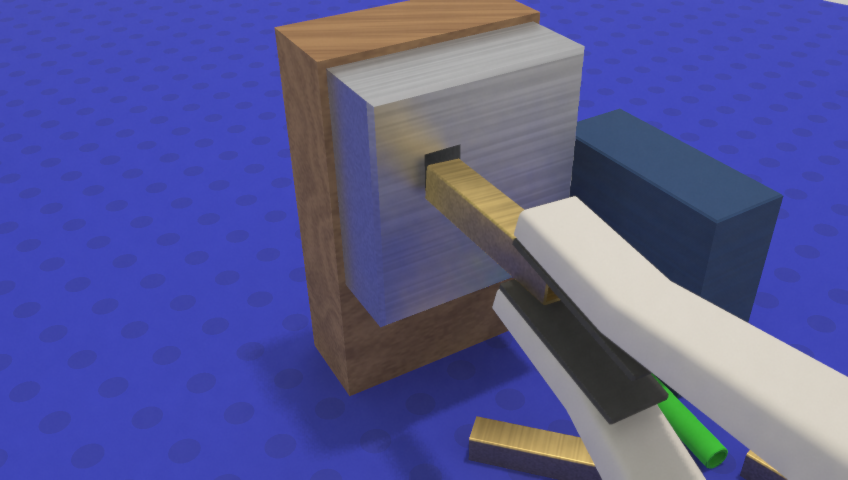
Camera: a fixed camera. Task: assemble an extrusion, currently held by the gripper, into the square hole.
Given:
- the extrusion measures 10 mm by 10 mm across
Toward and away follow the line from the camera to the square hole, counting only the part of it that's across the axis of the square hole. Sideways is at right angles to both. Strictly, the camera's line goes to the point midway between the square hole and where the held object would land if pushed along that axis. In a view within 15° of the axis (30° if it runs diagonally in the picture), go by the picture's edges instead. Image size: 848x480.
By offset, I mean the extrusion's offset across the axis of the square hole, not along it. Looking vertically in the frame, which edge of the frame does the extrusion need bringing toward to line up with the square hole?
The top edge
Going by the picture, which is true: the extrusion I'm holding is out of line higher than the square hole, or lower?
lower
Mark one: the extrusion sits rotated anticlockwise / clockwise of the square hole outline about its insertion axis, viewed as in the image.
clockwise
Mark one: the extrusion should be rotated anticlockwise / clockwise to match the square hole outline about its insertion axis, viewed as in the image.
anticlockwise
